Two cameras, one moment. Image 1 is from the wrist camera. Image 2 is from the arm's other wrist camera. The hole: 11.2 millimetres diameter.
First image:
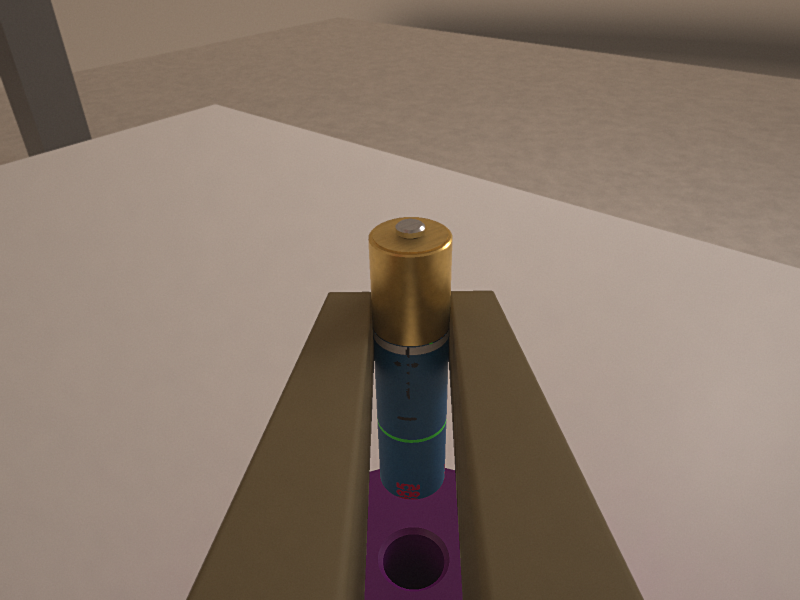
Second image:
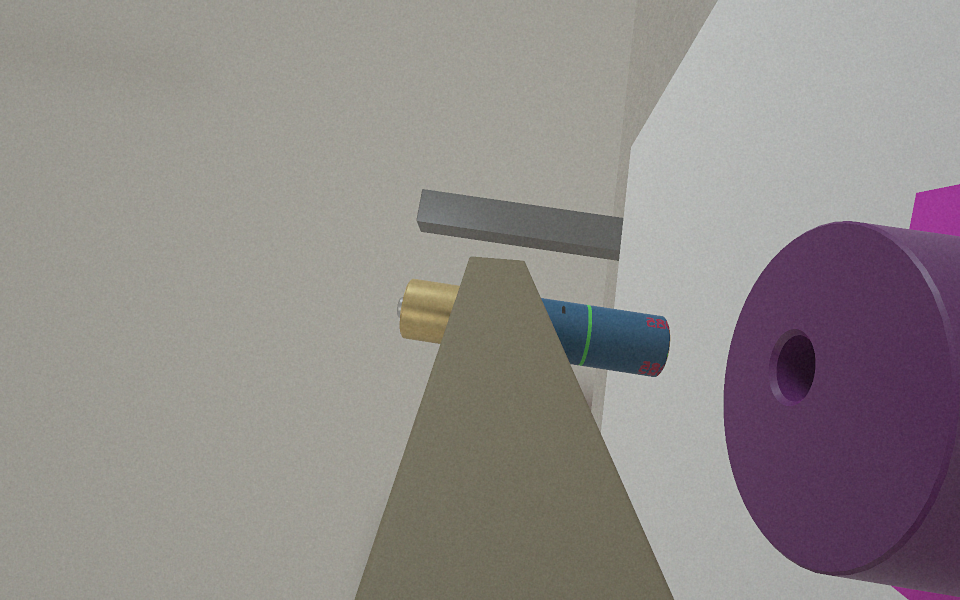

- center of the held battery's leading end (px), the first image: (412, 474)
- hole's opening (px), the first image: (413, 557)
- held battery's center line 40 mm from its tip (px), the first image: (410, 261)
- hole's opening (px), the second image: (790, 367)
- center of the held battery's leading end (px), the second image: (659, 346)
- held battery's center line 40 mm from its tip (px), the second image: (429, 311)
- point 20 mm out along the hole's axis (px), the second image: (671, 349)
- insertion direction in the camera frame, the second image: [0.99, 0.15, -0.04]
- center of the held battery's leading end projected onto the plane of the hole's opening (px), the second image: (789, 366)
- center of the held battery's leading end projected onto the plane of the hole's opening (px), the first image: (413, 556)

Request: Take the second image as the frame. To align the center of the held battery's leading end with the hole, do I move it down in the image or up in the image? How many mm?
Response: down, 0.1 mm

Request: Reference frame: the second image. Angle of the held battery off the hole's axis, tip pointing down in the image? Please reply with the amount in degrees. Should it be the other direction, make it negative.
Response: 0.0
